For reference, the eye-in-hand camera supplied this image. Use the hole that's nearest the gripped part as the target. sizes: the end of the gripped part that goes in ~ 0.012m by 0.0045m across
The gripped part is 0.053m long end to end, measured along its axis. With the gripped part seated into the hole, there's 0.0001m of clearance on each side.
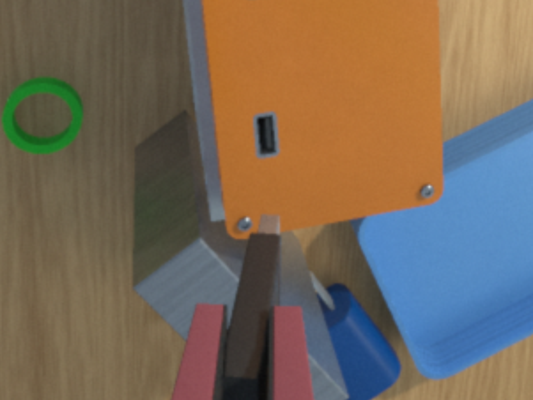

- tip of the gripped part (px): (270, 238)
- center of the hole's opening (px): (266, 135)
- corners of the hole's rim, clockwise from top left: (256, 117), (272, 114), (275, 152), (259, 155)
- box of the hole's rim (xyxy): [256, 114, 275, 155]
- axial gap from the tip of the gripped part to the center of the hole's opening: 36.9 mm
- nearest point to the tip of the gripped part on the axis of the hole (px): (292, 218)
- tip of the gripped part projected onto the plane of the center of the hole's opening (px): (247, 151)

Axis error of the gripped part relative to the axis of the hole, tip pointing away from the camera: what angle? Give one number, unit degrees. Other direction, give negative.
12

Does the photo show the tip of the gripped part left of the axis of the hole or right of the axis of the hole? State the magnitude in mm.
left, 6.5 mm

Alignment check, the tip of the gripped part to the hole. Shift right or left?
right

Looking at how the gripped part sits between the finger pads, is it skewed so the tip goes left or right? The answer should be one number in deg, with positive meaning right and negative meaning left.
5

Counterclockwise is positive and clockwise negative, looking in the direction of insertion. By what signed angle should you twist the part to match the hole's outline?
+6°

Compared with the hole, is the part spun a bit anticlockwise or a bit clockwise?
clockwise

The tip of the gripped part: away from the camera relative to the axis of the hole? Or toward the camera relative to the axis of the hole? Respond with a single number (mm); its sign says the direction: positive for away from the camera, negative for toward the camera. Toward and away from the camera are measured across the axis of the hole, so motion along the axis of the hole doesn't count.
3.2

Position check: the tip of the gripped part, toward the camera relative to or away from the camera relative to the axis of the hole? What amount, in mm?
away, 3.2 mm

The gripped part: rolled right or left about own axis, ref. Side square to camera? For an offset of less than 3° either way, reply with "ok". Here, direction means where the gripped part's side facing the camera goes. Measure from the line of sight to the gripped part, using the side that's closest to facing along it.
left

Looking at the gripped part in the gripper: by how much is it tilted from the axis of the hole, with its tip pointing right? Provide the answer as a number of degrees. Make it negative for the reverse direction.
13

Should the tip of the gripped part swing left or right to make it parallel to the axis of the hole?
left
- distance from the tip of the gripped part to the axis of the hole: 7.3 mm
